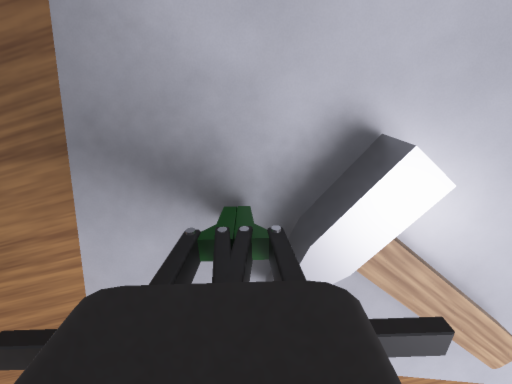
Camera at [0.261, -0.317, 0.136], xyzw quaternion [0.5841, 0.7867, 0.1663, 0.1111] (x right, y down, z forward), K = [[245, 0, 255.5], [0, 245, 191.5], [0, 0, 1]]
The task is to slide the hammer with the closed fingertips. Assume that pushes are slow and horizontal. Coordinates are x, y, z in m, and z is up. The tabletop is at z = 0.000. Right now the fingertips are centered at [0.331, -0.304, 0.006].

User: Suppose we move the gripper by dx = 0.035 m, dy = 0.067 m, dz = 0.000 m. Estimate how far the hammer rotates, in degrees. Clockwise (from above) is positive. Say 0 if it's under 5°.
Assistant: -43

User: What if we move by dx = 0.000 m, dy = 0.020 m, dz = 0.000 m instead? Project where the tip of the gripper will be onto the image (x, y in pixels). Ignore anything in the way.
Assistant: [268, 223]
